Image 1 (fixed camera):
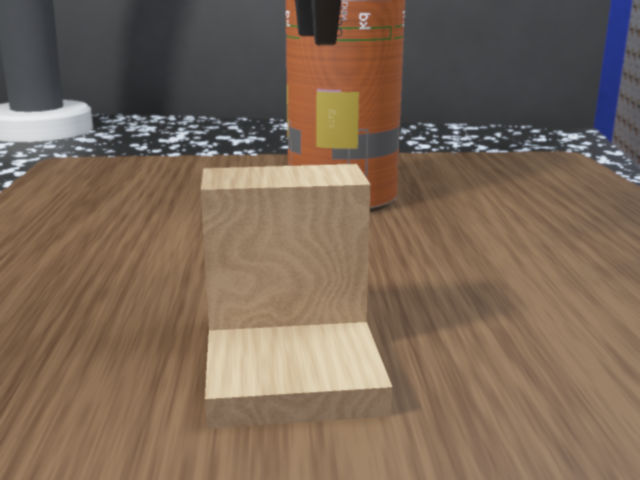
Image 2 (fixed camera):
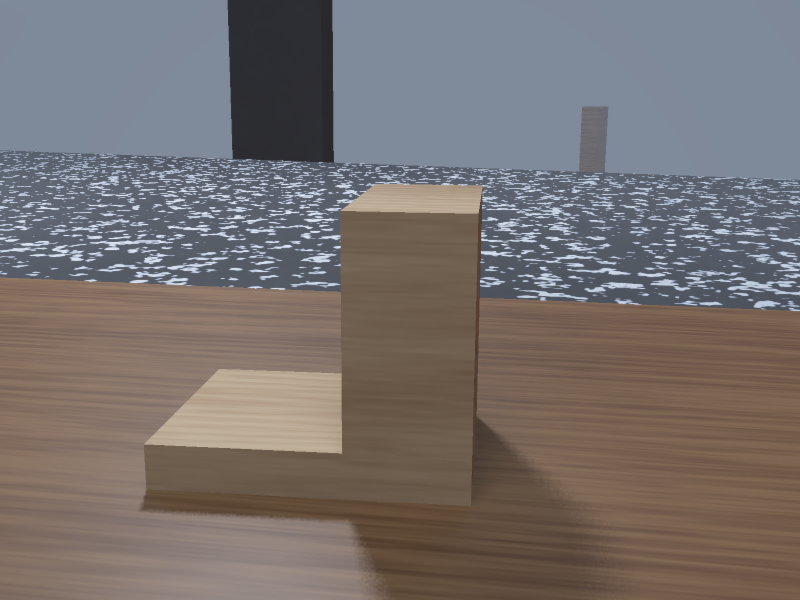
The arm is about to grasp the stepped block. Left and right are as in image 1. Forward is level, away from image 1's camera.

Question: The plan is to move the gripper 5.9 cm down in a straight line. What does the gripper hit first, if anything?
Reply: The stepped block
